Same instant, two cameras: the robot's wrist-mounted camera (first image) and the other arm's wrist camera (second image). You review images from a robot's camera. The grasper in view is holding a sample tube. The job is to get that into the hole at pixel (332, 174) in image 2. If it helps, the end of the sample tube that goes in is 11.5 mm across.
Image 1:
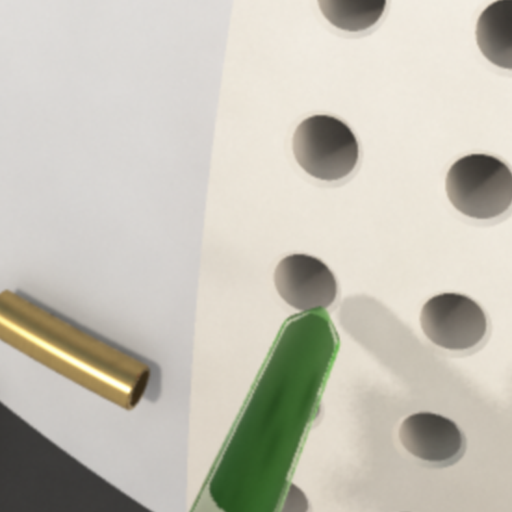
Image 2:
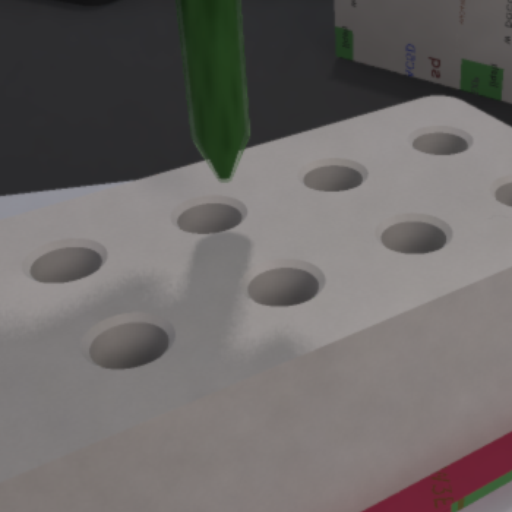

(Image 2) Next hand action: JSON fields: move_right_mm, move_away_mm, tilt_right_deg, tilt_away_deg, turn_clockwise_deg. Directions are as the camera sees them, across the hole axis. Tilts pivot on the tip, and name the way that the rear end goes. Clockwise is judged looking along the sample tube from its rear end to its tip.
{"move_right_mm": 23.4, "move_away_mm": 20.1, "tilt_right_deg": -1, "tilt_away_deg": 4, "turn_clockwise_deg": 0}
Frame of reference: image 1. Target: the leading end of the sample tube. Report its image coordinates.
(321, 312)
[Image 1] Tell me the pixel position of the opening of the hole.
(323, 149)
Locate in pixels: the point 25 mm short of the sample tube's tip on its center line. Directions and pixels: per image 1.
(291, 380)
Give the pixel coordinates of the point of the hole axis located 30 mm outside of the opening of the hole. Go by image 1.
(273, 203)
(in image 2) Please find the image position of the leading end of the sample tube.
(224, 179)
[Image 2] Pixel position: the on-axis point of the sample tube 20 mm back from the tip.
(216, 89)
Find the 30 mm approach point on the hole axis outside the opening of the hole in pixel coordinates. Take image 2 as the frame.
(328, 49)
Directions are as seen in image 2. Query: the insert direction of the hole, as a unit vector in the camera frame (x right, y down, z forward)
[-0.01, 0.81, 0.59]
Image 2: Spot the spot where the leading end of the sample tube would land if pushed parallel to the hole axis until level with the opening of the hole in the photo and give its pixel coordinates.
(230, 225)
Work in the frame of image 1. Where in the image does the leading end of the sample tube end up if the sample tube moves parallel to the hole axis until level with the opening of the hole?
(335, 288)
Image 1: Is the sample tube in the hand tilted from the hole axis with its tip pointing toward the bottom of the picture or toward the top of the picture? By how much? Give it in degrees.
1° up
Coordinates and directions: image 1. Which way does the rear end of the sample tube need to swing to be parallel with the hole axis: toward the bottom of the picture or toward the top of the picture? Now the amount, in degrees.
1° up
